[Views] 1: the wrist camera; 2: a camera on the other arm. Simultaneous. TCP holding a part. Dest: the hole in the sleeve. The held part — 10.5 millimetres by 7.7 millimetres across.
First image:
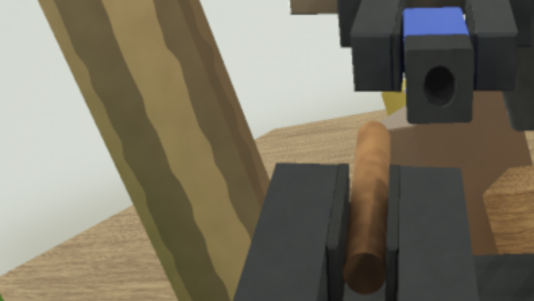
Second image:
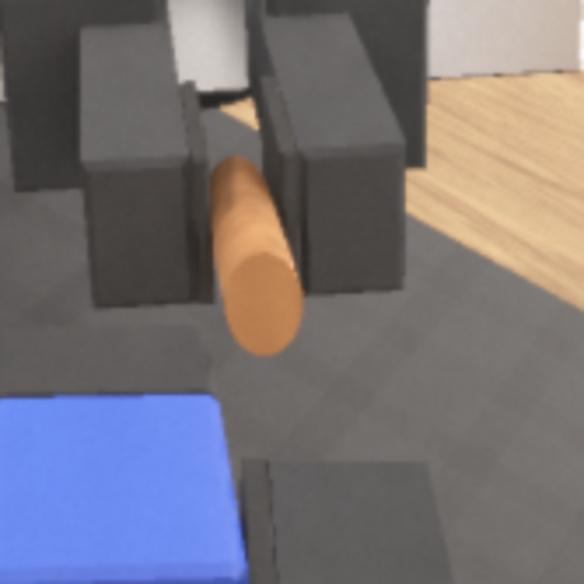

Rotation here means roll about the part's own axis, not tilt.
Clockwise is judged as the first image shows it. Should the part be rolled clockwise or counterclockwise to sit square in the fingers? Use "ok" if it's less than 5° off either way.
ok
